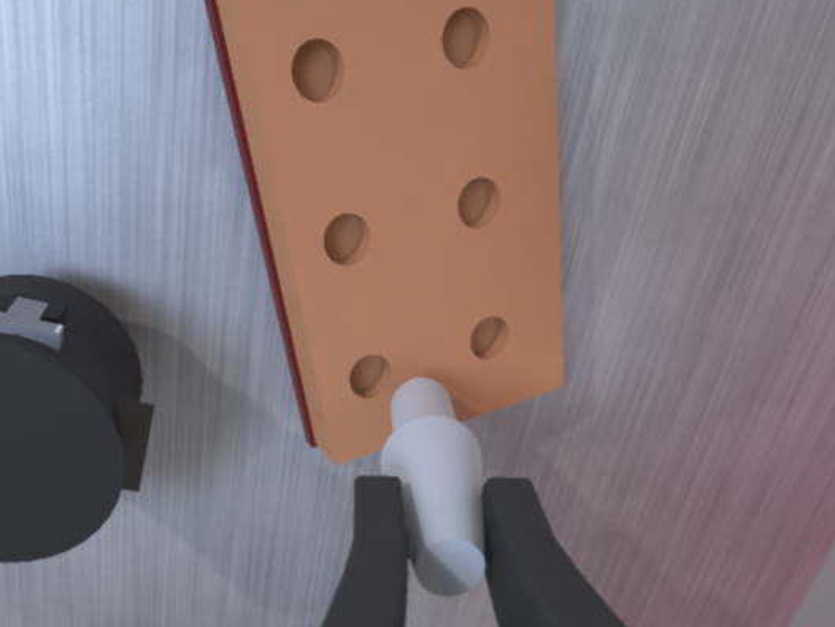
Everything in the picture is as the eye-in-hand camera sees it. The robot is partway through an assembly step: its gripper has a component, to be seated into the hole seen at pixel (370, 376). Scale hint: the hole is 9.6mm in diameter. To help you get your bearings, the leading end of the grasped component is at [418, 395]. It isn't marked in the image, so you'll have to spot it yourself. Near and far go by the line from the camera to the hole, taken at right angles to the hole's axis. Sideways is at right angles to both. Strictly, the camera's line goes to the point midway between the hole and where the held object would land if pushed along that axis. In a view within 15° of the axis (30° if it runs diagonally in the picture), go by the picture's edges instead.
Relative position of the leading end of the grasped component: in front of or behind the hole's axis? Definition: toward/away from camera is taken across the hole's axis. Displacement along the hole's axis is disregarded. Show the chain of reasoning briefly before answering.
Tip at [418, 395], hole at [370, 376]
Gap along the axis ≈ 4.4 mm
Pushed straight in, it lands at [410, 388]
Its miss has a component of 38.3 px away from the viewer
Scale that way ≈ 4.02 px/mm
Offset = 38.3 / 4.02 = 9.5 mm
Answer: behind

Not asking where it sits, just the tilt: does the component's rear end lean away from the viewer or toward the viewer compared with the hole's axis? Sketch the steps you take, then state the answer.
Tip at [418, 395]
50 mm back along its center line: [440, 515]
If it were straight, that would be at [554, 503]
The difference has a component of 63.7 px toward the viewer
At about 4.7 px/mm, that's 63.7 / 4.7 = 13.6 mm
Its rear end leans asin(13.6 / 50) = 16° that way, so its tip points away from the viewer
Answer: toward

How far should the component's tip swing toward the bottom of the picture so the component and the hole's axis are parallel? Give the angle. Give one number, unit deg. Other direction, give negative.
15

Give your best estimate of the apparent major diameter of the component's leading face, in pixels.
39 px

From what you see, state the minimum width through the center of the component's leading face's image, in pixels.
36 px

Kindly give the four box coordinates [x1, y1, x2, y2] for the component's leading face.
[399, 377, 438, 413]

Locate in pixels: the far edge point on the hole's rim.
[386, 389]

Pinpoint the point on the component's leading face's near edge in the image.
[405, 383]

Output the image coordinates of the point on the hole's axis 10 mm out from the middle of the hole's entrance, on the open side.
[389, 392]

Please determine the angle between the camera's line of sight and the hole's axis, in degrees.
30 deg
